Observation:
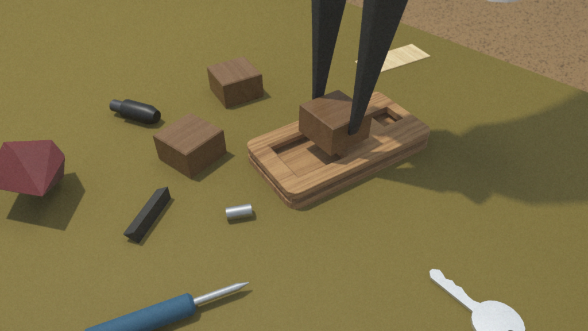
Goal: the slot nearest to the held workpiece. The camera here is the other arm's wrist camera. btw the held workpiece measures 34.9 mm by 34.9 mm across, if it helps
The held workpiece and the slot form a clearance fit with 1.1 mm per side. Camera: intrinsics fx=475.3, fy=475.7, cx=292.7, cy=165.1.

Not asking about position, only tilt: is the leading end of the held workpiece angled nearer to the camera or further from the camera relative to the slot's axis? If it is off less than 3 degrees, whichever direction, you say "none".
none

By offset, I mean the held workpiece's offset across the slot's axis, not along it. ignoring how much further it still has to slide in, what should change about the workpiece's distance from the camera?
make it closer

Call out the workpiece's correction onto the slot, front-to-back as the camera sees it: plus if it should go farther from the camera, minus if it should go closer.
-11.7 mm

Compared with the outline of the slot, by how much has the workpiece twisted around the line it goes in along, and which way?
Anticlockwise, 5°.

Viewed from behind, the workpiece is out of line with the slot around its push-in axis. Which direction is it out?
Counterclockwise

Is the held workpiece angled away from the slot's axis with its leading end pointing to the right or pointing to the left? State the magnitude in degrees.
Left, 3 degrees

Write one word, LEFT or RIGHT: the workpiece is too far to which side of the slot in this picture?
RIGHT

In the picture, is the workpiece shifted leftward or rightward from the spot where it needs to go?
It's shifted rightward.

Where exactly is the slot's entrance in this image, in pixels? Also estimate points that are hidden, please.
(307, 149)

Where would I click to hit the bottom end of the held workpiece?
(333, 135)

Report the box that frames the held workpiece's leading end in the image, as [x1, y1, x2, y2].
[300, 116, 366, 155]

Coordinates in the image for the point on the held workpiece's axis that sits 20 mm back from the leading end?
(335, 111)

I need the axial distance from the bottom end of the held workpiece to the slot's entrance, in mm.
4.2 mm

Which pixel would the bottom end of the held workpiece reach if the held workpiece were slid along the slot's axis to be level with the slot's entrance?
(332, 139)
